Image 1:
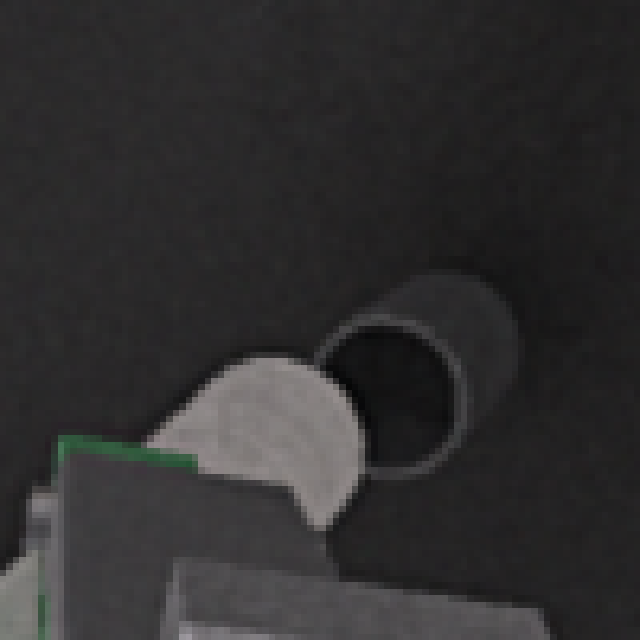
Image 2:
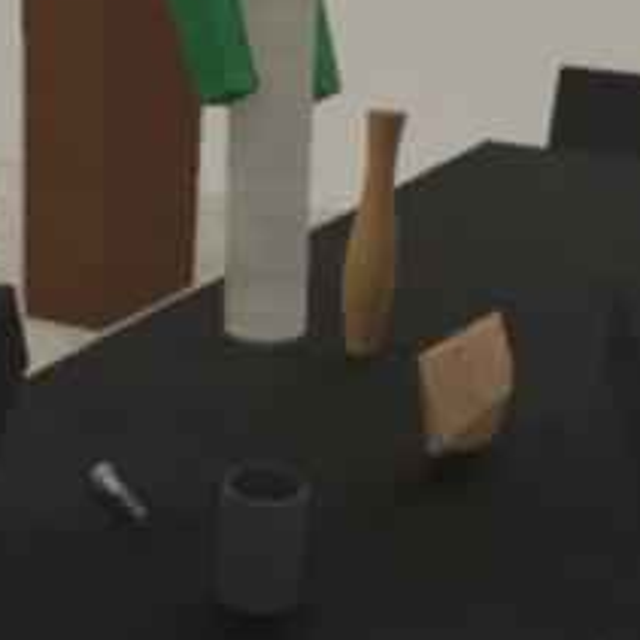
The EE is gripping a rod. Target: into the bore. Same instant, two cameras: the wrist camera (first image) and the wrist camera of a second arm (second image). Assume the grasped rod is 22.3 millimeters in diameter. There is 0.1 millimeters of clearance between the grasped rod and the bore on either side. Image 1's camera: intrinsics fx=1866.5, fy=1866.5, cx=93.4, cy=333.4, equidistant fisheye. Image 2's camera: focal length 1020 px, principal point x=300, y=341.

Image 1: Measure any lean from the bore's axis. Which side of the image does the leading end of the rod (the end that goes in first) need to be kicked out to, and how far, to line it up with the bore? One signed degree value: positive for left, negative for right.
-4.5°
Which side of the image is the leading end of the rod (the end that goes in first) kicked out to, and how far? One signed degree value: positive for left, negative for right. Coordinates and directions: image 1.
4.5°
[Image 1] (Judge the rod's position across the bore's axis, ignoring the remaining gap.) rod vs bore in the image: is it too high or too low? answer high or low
high
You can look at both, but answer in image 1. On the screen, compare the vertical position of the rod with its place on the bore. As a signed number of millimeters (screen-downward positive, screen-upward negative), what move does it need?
+6.5 mm
